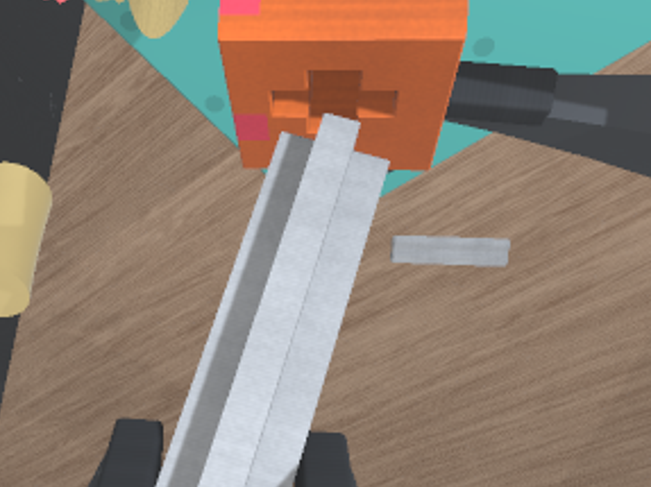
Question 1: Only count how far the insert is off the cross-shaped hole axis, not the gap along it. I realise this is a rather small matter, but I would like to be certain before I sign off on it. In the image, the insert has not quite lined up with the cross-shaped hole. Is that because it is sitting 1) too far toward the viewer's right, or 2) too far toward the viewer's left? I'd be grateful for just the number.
1
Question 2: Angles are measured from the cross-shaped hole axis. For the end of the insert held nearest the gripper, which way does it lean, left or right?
left
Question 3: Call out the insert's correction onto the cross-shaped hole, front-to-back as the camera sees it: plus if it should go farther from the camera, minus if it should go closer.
+4.0 mm
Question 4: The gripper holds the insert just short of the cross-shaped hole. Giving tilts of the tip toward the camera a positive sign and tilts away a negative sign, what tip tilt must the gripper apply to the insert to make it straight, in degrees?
+18.6°
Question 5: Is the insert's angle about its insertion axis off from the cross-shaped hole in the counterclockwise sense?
No.
